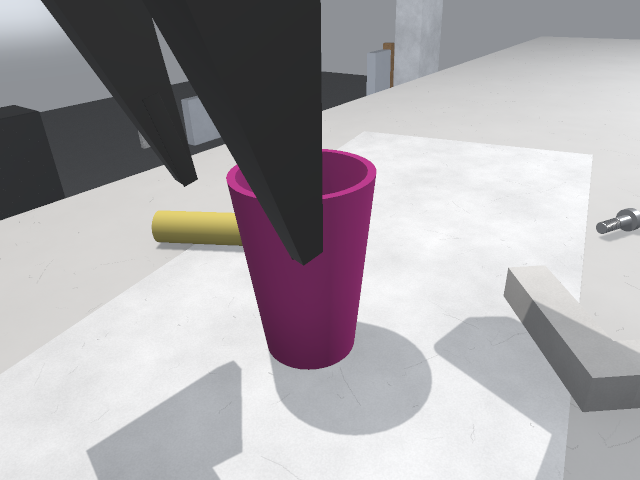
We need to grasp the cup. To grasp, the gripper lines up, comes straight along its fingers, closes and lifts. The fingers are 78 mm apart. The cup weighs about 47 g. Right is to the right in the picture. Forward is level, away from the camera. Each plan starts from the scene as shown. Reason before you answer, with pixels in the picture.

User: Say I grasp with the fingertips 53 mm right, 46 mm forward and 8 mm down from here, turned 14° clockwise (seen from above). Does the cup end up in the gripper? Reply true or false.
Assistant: Open fingertips: (335, 157) and (421, 214)
Their height above the table: 76 mm
Way in: clear.
The fingers overlap it by 13 mm from their tips.
They meet a corner or a slope.
That's too steep for friction to hold.
Answer: false

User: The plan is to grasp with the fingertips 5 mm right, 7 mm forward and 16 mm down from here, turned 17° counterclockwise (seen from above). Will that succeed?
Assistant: Open fingertips: (188, 219) and (341, 269)
Their height above the table: 68 mm
Way in: clear.
The fingers overlap it by 16 mm from their tips.
They meet a corner or a slope.
That's too steep for friction to hold.
Answer: No.

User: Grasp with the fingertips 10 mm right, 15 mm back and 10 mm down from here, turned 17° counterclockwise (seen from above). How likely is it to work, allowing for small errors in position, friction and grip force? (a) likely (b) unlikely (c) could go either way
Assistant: Open fingertips: (186, 229) and (362, 289)
Their height above the table: 74 mm
Way in: clear.
Between the pads: nothing. They close 12 mm to the side of it.
Answer: b
